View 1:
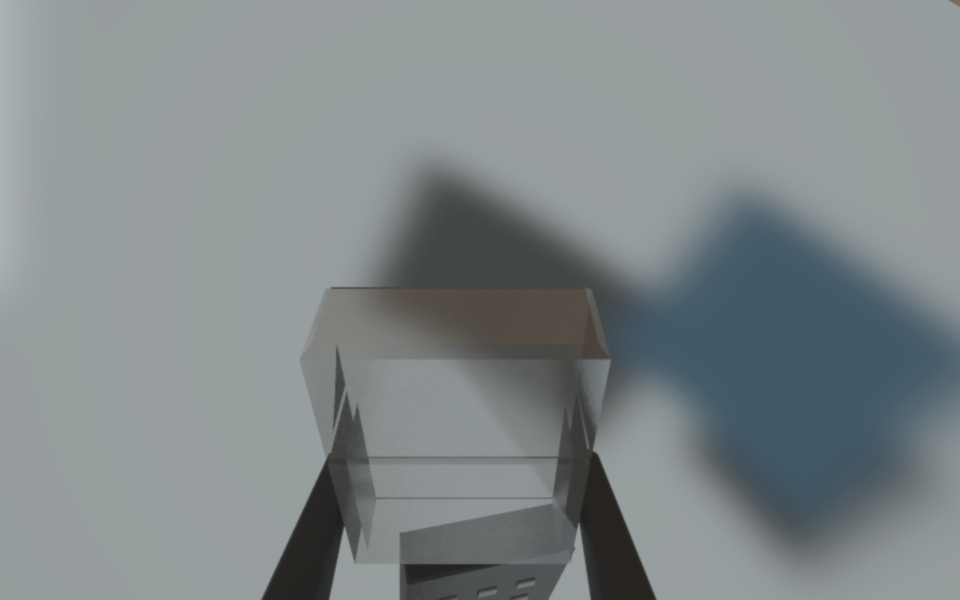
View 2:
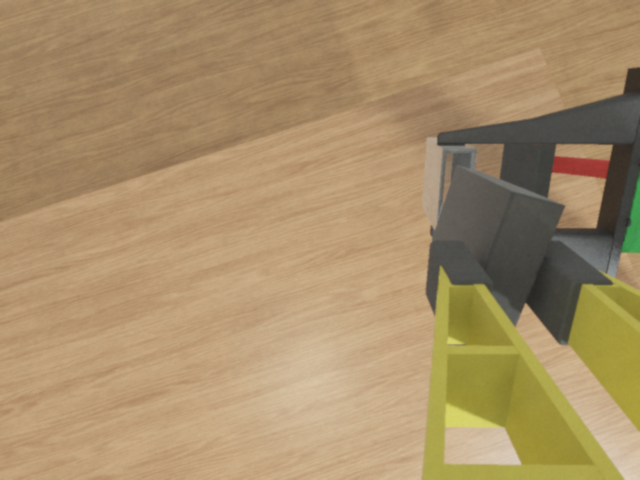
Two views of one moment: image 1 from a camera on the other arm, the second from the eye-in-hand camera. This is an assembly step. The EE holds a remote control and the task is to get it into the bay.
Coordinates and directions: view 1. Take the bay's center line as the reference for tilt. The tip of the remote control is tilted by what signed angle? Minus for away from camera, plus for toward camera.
+6°
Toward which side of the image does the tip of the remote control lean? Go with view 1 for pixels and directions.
Right
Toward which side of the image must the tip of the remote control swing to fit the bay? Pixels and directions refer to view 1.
Left
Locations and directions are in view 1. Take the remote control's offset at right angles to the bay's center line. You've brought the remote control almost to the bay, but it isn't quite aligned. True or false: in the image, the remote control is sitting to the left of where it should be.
False
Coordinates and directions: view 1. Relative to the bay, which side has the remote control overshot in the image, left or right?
Right
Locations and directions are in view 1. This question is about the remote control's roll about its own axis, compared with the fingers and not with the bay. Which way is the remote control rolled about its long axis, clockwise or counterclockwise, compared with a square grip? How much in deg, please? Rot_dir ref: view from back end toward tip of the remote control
15° clockwise
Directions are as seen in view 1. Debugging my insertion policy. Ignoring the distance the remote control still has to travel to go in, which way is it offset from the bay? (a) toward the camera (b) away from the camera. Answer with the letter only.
b
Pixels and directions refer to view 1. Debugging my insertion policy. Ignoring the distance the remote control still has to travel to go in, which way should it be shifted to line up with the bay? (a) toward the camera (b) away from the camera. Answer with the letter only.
a
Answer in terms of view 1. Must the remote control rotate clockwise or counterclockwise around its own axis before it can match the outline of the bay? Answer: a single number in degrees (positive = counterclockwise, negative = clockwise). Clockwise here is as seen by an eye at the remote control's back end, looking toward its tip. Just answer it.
+14
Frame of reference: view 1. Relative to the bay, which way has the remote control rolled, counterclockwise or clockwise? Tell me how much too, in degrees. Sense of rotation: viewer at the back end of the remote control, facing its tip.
14° clockwise
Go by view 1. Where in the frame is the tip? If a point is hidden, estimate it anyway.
(488, 539)
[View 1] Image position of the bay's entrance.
(463, 526)
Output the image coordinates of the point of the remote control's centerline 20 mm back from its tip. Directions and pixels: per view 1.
(480, 570)
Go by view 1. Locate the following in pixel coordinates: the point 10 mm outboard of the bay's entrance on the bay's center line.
(464, 548)
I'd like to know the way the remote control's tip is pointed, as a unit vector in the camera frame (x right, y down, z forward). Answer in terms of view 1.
[0.10, -0.72, -0.68]
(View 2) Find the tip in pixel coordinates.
(455, 206)
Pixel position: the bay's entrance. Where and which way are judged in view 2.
(455, 192)
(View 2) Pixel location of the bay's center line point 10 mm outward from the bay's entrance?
(459, 196)
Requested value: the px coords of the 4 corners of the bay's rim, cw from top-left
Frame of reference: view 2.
(447, 153), (472, 153), (464, 229), (440, 229)
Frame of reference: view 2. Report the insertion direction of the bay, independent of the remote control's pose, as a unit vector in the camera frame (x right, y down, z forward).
[0.10, -0.31, 0.94]
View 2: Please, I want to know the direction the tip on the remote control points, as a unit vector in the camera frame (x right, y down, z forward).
[0.20, -0.21, 0.96]
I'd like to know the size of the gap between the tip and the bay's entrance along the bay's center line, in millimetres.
8.9
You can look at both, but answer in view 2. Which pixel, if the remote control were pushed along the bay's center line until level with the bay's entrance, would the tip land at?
(452, 202)
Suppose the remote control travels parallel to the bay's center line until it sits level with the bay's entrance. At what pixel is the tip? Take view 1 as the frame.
(488, 520)
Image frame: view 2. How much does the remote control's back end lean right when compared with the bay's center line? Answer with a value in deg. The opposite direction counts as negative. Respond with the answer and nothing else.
-6
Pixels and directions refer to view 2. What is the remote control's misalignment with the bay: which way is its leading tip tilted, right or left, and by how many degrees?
Right, 6 degrees
